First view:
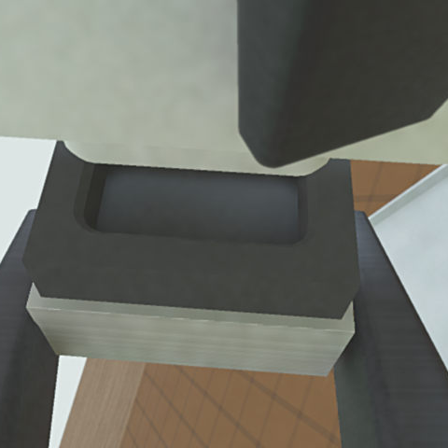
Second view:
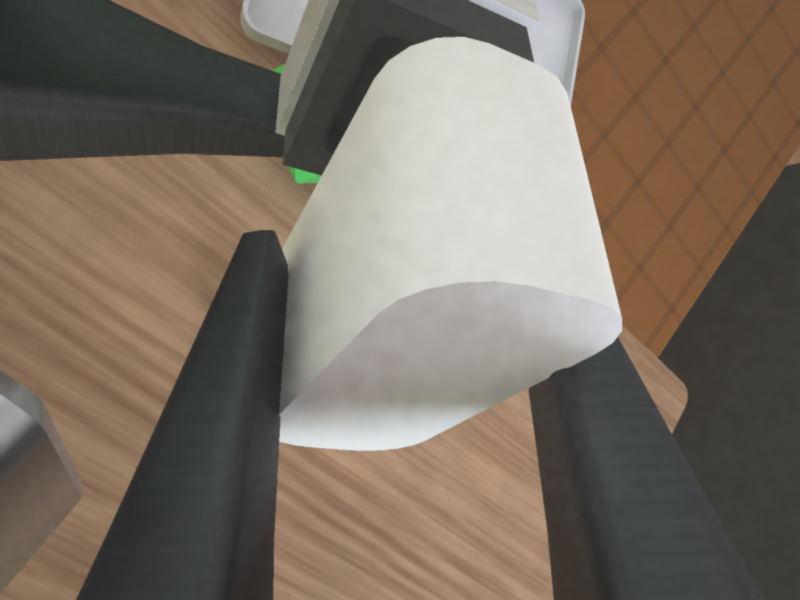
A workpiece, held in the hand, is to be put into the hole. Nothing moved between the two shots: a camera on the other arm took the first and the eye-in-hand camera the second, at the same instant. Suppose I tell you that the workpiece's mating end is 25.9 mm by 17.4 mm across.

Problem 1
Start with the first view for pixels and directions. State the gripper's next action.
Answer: It's lined up and straight, so guide it straight in.
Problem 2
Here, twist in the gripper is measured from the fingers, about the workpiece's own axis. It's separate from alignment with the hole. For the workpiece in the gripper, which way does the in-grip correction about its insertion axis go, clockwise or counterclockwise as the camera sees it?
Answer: counterclockwise
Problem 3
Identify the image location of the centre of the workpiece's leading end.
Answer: [200, 109]
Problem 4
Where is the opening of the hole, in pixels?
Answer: [199, 172]
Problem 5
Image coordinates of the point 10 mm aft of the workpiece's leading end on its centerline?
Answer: [202, 20]
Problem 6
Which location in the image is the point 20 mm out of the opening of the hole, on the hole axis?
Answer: [201, 19]
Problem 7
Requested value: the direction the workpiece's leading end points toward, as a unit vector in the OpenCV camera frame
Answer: [-0.01, 0.50, 0.87]
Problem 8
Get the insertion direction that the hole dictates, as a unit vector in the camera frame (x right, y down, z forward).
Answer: [-0.01, 0.50, 0.87]
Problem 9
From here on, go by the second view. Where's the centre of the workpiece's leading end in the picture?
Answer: [398, 165]
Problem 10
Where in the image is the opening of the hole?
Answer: [396, 119]
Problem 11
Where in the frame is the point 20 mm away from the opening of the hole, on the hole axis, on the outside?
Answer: [401, 217]
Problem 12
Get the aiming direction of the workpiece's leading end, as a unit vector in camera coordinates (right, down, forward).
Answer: [-0.03, -0.88, 0.47]
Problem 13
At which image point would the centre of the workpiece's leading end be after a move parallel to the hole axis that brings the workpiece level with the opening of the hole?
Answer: [396, 119]
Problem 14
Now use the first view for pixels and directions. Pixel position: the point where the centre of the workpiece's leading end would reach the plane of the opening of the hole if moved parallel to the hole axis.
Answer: [199, 173]
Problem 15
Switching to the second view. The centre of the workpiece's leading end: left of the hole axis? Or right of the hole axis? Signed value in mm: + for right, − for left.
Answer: 0
